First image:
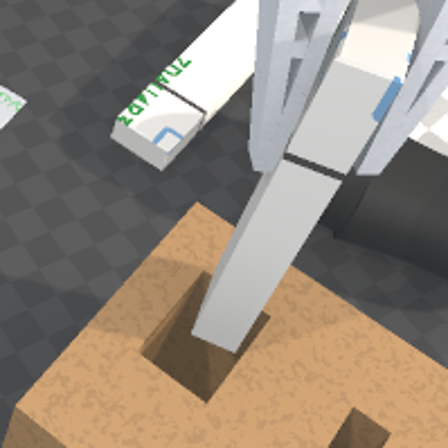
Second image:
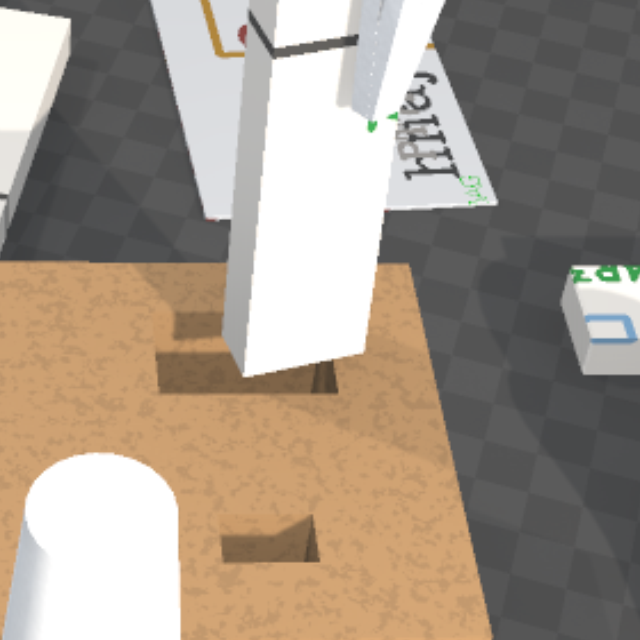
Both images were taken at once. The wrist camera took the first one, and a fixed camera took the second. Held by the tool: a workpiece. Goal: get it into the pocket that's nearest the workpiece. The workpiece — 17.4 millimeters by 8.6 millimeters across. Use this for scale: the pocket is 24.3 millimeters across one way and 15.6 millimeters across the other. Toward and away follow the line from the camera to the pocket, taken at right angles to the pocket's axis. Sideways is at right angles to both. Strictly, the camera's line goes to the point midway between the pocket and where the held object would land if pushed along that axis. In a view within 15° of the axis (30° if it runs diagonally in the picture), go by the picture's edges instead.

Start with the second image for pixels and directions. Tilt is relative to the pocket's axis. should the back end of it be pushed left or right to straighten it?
right
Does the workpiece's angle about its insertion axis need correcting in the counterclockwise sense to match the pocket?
No.
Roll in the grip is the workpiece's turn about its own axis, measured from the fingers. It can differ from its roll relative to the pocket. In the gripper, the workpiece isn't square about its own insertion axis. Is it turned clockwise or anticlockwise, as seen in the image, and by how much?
clockwise, 24°
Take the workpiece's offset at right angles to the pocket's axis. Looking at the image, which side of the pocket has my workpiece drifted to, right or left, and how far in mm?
Right, 6.4 mm
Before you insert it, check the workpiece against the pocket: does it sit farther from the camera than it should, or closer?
Farther
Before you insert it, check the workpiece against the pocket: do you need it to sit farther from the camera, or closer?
Closer
